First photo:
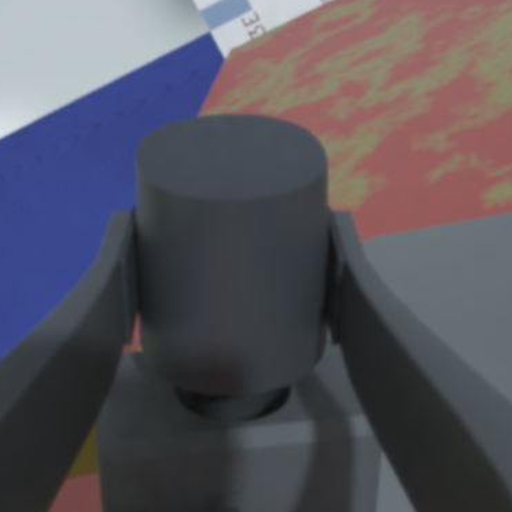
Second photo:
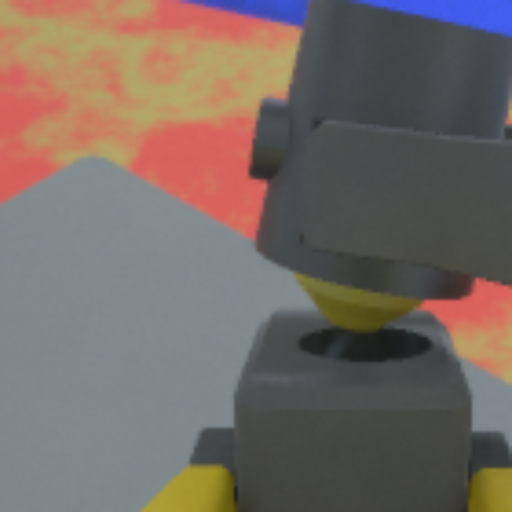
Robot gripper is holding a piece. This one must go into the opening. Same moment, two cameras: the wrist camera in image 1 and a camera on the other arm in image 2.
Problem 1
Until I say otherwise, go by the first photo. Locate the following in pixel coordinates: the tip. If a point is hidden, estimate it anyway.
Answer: x=232, y=366
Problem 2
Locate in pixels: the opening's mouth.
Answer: x=233, y=387
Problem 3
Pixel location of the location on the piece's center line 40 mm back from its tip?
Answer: x=230, y=166
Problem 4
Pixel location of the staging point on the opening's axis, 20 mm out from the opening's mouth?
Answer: x=233, y=285
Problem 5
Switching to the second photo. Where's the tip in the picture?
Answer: x=352, y=321
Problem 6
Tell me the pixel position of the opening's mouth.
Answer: x=365, y=342
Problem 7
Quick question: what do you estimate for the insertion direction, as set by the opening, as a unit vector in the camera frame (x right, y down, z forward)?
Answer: [0.00, 0.92, 0.39]
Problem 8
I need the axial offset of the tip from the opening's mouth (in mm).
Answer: 3.2 mm
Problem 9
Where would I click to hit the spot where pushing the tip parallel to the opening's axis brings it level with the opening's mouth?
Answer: x=352, y=342
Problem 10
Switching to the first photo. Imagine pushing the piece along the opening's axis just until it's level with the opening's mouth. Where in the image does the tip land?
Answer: x=232, y=381
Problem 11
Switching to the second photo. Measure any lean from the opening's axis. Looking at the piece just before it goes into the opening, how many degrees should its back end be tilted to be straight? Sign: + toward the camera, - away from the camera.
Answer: -2°
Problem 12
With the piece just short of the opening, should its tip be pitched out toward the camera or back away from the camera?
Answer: Out toward the camera
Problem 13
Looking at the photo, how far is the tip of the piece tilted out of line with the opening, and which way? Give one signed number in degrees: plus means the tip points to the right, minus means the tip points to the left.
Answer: -11°
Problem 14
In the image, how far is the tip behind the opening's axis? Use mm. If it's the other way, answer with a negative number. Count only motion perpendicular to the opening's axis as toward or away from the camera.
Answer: 0.2
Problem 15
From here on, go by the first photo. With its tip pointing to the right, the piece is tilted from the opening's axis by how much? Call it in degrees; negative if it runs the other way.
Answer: 0
